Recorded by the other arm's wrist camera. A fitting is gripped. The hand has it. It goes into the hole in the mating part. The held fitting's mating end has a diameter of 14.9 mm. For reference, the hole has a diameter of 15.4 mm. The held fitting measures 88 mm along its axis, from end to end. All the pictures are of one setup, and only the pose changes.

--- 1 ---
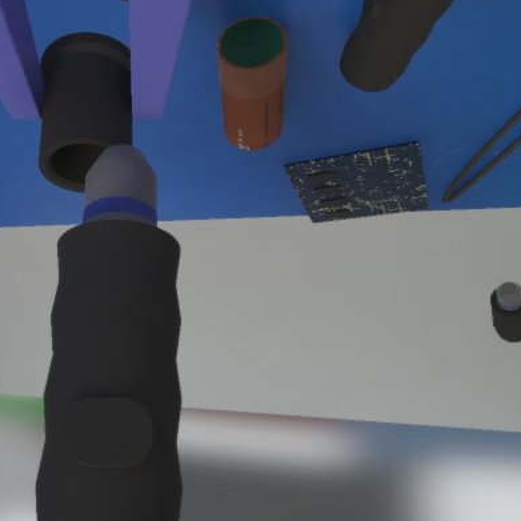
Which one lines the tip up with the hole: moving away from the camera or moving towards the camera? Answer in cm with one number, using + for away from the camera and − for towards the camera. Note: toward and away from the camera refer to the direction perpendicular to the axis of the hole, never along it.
+0.47

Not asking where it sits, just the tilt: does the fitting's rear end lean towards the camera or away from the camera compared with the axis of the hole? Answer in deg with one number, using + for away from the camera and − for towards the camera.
0

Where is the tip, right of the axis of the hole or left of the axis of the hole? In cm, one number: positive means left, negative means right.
-0.79
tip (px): [122, 157]
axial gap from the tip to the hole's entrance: 0.03 cm

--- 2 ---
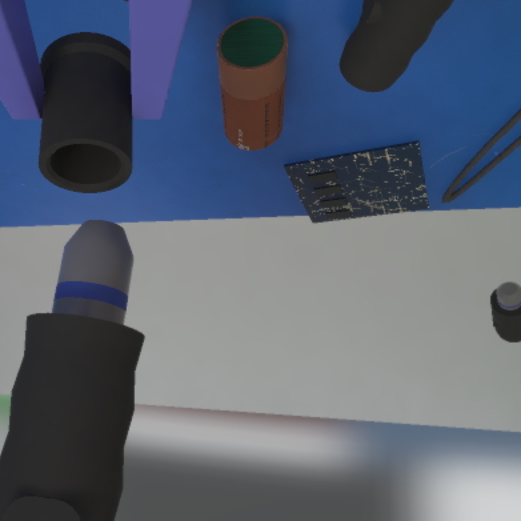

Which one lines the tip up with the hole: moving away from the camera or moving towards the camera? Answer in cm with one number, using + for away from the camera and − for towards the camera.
-0.24

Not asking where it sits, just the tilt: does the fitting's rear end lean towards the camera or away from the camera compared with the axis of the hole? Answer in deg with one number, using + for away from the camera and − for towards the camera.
+8

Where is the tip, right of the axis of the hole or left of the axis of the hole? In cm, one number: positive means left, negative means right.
-0.44
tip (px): [103, 228]
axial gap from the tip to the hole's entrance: 1.35 cm

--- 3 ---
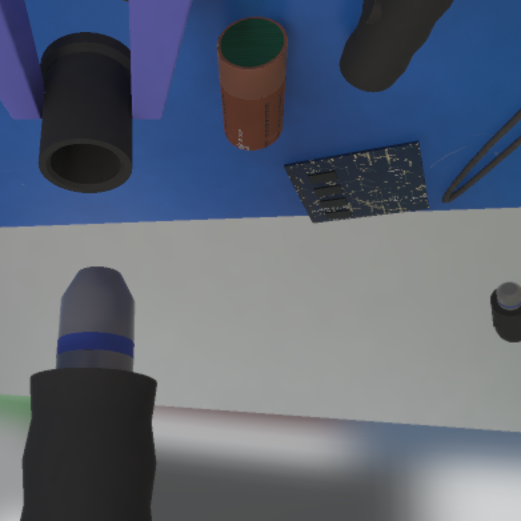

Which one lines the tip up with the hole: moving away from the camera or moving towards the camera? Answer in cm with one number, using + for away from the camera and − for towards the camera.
-0.20

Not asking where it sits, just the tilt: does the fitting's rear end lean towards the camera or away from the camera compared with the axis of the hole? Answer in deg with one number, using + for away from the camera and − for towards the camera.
+2

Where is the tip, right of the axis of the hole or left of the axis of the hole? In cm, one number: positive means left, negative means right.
-0.38
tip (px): [99, 275]
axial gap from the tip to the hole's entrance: 2.46 cm

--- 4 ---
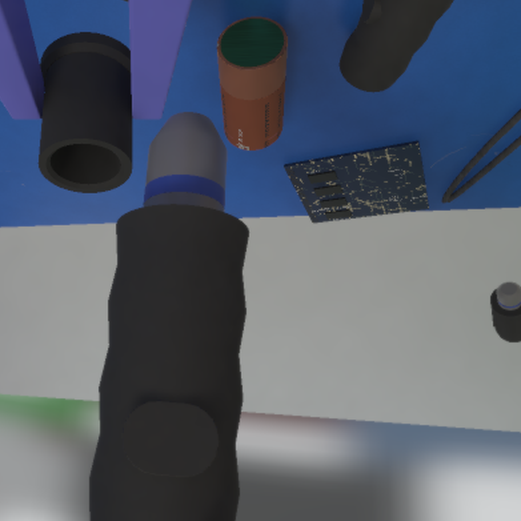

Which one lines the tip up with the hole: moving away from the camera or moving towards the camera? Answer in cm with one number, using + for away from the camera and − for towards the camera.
+1.56

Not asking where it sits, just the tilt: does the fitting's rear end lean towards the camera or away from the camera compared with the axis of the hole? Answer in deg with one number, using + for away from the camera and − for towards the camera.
+7

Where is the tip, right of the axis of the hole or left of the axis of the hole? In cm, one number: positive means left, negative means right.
-2.13
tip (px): [189, 125]
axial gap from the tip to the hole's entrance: 0.08 cm

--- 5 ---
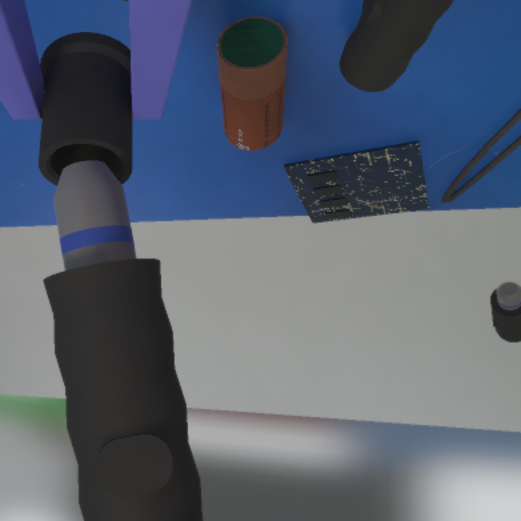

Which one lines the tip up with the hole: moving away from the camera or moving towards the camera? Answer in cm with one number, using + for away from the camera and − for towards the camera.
+0.47

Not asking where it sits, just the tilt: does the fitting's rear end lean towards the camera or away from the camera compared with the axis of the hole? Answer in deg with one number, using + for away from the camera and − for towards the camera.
+16

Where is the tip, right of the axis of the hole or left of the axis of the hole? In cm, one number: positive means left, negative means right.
+0.03
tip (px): [84, 168]
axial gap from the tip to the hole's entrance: 0.34 cm

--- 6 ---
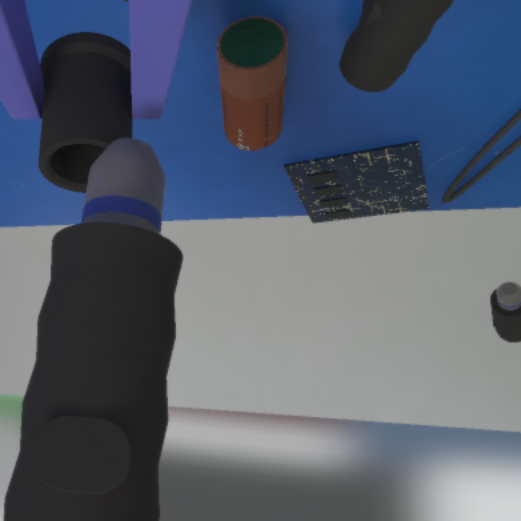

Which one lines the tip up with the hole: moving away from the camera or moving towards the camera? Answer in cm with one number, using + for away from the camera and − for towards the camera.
+1.18

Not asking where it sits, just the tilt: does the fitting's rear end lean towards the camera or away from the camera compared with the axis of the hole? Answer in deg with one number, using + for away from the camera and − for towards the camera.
+3

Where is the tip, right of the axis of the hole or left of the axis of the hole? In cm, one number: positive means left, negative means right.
-0.94
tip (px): [131, 151]
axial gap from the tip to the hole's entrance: 0.39 cm
